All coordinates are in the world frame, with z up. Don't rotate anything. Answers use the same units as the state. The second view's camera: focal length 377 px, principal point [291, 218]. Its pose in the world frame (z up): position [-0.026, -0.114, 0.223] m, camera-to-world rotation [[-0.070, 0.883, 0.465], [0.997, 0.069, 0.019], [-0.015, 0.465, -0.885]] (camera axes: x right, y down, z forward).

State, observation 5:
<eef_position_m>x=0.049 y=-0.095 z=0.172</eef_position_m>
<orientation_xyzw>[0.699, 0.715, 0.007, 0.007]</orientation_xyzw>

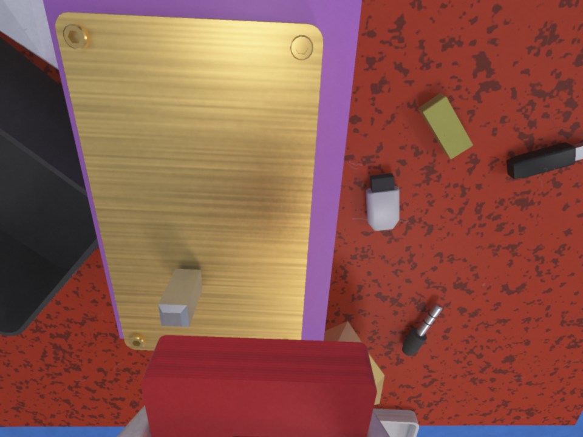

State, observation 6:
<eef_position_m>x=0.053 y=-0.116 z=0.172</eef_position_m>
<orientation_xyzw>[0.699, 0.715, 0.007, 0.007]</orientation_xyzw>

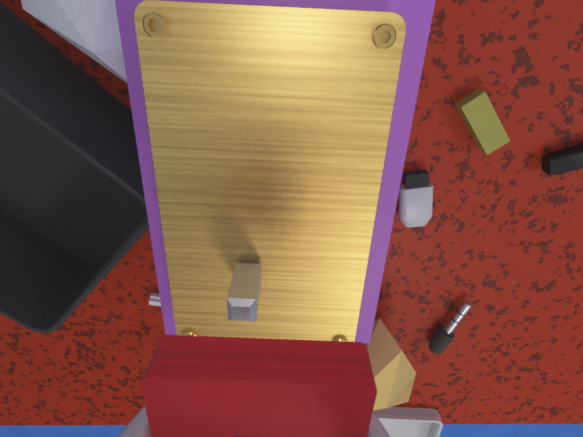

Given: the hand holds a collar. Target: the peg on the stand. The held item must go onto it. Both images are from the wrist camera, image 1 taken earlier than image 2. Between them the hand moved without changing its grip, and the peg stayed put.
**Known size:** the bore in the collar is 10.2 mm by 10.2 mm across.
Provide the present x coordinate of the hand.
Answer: 0.053

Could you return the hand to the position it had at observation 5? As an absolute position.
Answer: x=0.049 y=-0.095 z=0.172
